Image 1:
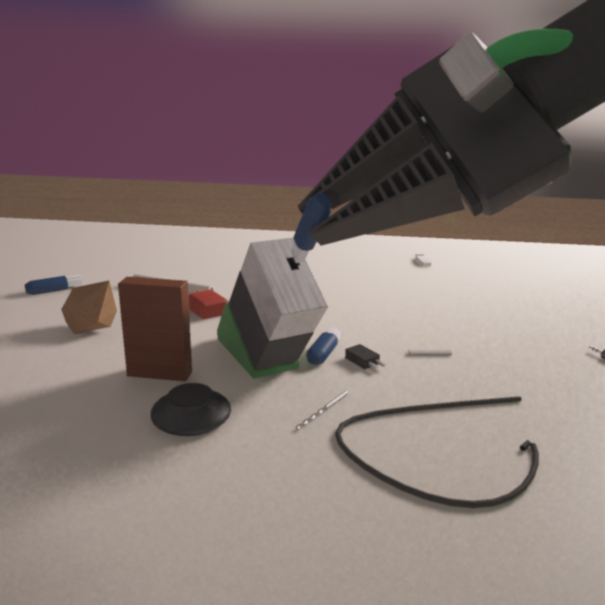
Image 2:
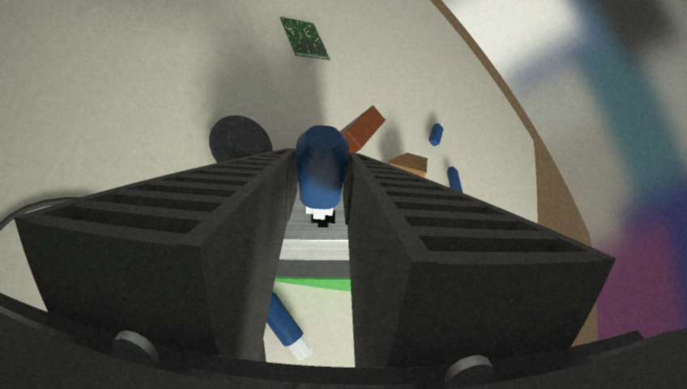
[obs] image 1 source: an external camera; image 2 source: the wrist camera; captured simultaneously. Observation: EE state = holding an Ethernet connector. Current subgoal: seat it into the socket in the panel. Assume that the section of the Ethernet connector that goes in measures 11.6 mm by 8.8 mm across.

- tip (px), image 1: (297, 256)
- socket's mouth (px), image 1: (292, 263)
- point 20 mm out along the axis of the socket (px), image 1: (300, 246)
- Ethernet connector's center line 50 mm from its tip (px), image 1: (319, 206)
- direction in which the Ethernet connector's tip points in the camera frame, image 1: [-0.30, 0.60, 0.74]
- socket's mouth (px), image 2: (323, 216)
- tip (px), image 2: (319, 207)
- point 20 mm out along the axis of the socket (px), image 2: (322, 198)
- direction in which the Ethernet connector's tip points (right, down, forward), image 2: [-0.08, 0.42, 0.90]
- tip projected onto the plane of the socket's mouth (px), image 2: (320, 216)
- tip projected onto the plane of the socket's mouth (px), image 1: (293, 265)
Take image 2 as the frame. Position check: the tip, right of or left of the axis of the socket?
left
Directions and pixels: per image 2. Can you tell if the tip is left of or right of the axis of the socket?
left
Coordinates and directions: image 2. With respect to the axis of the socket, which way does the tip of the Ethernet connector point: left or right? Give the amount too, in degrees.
left, 2.2°
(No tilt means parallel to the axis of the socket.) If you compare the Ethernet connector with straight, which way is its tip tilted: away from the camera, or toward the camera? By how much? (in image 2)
Away from the camera, 1.7 degrees
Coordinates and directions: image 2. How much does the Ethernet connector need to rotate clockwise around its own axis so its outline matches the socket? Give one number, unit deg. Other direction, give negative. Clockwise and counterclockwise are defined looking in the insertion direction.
-2.6
